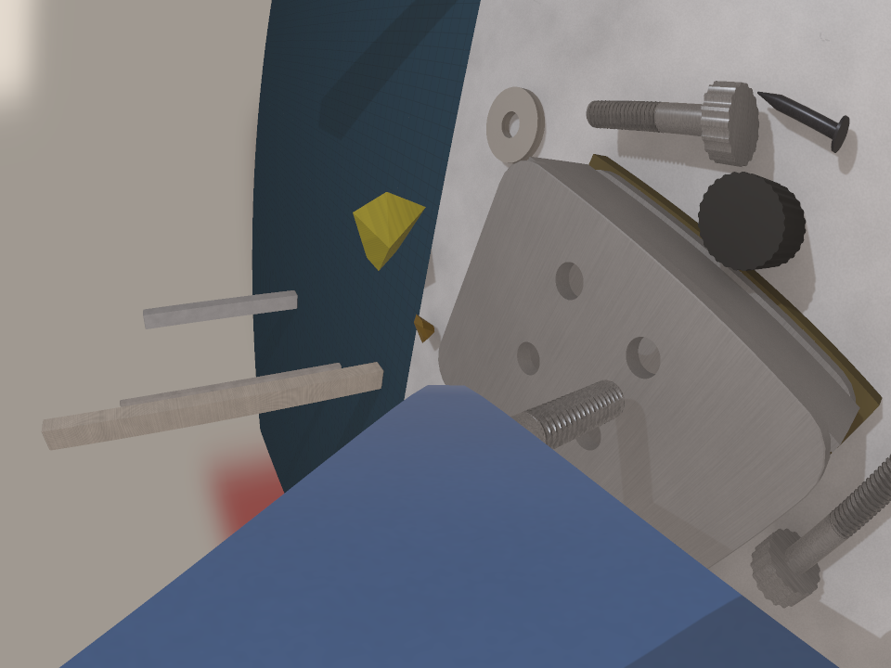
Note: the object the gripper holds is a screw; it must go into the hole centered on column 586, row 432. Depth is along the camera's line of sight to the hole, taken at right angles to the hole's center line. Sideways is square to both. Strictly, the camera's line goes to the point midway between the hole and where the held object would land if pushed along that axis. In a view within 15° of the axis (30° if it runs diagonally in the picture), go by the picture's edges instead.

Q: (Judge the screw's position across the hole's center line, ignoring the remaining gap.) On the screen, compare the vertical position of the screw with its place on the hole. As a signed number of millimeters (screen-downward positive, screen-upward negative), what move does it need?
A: +7.1 mm

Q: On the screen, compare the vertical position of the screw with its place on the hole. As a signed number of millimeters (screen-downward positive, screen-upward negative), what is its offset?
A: -7.1 mm

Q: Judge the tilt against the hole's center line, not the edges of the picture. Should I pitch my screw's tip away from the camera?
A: No.

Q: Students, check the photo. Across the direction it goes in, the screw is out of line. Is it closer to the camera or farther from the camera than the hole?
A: Closer

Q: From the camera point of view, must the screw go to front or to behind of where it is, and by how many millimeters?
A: To behind, 23.2 mm

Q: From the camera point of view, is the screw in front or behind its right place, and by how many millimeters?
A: In front, 23.2 mm

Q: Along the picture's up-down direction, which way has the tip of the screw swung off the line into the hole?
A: Upward
